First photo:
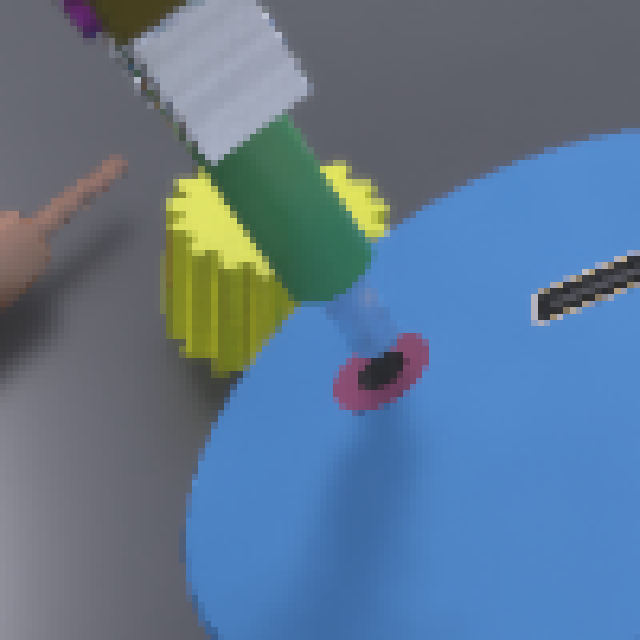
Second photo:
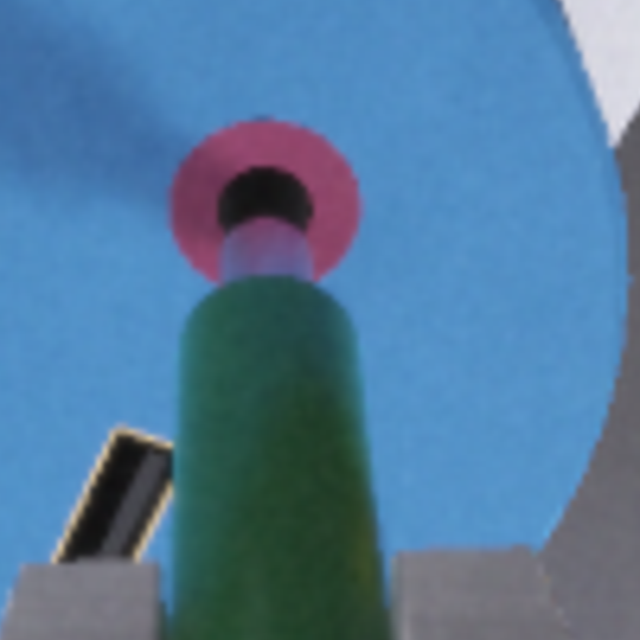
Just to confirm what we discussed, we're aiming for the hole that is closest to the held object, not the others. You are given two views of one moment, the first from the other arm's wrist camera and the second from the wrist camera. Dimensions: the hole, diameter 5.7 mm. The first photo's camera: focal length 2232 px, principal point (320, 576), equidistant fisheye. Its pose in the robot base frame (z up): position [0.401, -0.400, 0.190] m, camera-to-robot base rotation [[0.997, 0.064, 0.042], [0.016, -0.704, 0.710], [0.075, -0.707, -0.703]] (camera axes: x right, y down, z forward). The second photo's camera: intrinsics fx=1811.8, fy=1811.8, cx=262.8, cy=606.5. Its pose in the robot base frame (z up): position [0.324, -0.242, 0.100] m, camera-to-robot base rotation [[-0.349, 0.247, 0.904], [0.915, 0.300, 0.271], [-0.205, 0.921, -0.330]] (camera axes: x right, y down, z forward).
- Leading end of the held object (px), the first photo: (380, 345)
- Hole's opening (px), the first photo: (381, 371)
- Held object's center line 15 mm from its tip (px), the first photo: (311, 242)
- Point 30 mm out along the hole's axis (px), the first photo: (238, 160)
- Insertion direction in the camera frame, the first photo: [0.48, 0.63, 0.61]
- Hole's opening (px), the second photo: (264, 210)
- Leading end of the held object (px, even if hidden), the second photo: (265, 254)
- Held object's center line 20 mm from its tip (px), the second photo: (272, 450)
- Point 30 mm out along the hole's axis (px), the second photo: (276, 516)
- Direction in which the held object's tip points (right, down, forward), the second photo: [-0.02, -0.64, 0.77]
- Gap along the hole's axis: 2.7 mm
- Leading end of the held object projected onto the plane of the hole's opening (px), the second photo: (264, 232)
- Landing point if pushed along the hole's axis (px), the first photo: (392, 363)
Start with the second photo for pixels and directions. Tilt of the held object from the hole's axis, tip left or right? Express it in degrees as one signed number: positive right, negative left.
0
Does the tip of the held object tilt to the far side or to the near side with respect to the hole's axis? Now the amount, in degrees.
0 degrees
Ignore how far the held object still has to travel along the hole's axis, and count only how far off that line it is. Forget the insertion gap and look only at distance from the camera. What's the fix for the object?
Move it toward the camera.
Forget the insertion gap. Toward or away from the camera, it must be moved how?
Toward the camera
